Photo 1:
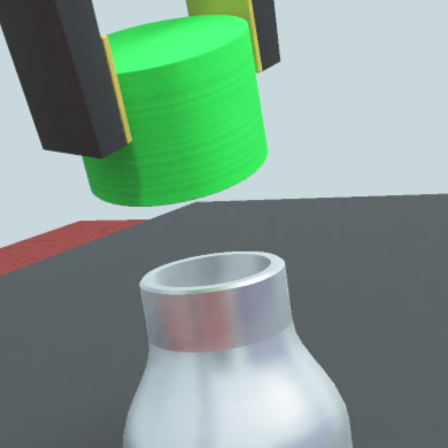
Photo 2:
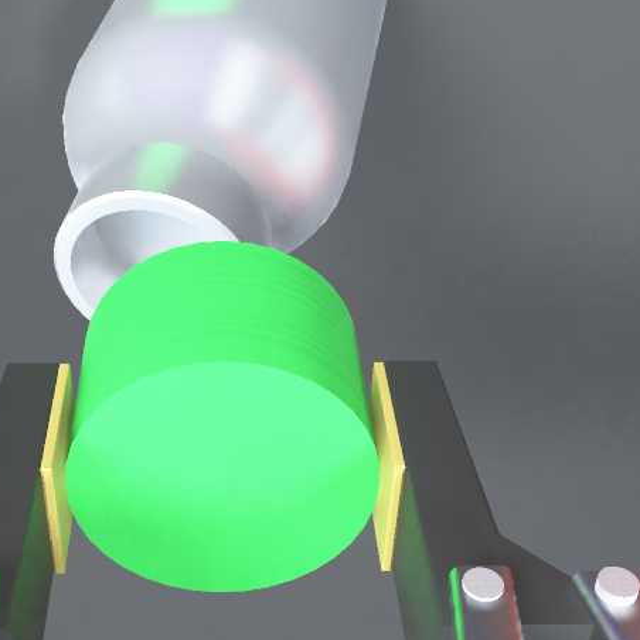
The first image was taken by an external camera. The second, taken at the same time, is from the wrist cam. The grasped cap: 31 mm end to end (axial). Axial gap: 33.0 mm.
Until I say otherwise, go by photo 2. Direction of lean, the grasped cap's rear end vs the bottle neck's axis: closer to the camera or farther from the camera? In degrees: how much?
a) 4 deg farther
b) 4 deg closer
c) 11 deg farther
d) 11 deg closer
d
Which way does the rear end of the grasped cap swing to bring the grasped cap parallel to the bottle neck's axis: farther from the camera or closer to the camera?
farther
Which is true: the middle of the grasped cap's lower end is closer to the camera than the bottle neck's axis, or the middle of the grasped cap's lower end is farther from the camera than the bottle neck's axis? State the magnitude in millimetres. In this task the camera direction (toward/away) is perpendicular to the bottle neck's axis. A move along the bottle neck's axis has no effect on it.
closer, 19.7 mm
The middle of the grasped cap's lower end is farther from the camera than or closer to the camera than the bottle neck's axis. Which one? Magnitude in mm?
closer, 19.7 mm
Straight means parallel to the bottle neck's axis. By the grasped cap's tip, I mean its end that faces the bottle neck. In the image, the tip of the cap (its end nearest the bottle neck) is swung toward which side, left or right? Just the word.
left
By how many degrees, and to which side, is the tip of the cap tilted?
9° to the left
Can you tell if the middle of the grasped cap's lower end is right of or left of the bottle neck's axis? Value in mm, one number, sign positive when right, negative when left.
15.9
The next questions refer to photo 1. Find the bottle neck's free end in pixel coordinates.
(211, 269)
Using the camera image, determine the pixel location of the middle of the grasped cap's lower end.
(178, 167)
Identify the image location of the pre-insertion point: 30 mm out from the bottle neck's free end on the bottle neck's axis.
(195, 164)
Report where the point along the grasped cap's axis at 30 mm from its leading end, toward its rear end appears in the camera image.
(152, 46)
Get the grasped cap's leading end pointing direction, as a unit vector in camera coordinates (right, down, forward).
[0.20, 0.87, 0.46]
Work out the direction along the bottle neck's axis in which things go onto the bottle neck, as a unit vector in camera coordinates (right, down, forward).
[0.15, 0.96, 0.23]
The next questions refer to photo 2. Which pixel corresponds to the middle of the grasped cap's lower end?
(221, 356)
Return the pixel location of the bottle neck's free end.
(153, 279)
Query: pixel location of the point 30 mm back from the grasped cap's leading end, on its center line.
(222, 482)
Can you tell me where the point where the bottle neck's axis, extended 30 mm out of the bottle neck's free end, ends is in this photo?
(111, 387)
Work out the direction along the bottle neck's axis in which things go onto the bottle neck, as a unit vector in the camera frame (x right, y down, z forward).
[0.20, -0.69, 0.70]
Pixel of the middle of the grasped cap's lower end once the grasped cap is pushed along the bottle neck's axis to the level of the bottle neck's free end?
(257, 233)
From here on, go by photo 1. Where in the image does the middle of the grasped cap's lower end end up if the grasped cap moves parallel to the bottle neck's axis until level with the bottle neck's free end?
(197, 295)
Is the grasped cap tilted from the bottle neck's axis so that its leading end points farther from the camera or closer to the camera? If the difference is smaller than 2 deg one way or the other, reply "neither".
farther
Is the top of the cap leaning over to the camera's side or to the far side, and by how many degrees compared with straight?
To the camera's side, 14 degrees.
